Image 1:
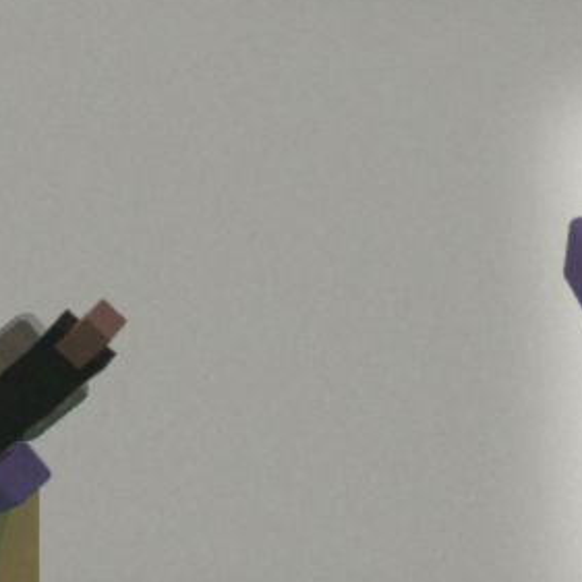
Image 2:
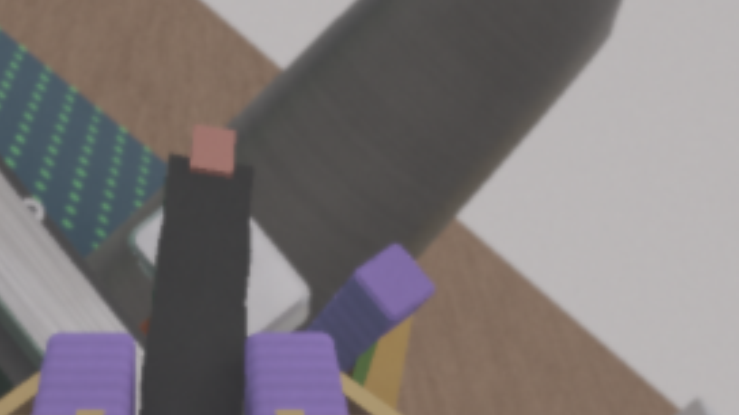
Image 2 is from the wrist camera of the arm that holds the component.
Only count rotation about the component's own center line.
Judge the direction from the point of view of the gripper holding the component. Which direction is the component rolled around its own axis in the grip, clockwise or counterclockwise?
clockwise
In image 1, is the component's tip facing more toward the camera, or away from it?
toward
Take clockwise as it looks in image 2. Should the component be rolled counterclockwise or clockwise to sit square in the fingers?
counterclockwise
